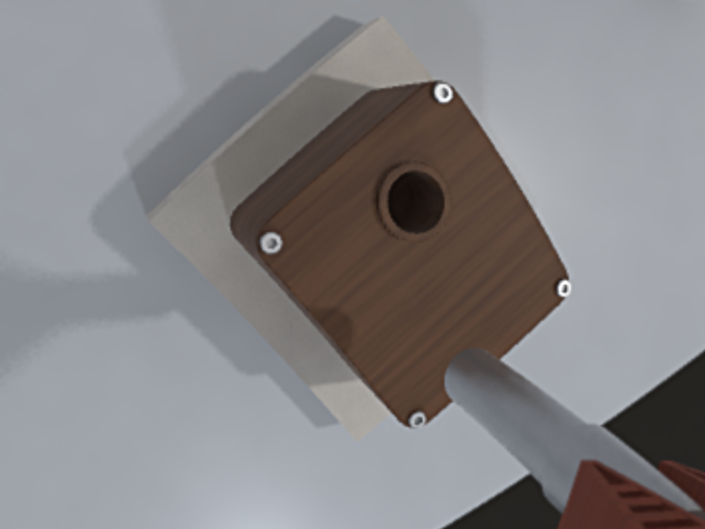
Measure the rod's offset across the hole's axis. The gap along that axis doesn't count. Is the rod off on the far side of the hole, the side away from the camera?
Yes
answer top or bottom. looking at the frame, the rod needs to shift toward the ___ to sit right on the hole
top
